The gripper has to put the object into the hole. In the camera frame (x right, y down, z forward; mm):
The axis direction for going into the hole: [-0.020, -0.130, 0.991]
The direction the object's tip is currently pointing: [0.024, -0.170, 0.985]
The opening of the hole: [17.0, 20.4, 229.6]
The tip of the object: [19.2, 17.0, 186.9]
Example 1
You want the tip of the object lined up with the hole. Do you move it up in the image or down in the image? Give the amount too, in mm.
Down, 9.0 mm
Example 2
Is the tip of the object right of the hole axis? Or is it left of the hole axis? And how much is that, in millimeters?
Right, 1.3 mm
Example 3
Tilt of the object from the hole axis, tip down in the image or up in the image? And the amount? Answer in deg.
Up, 2 degrees
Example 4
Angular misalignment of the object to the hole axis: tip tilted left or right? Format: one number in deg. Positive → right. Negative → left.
+3
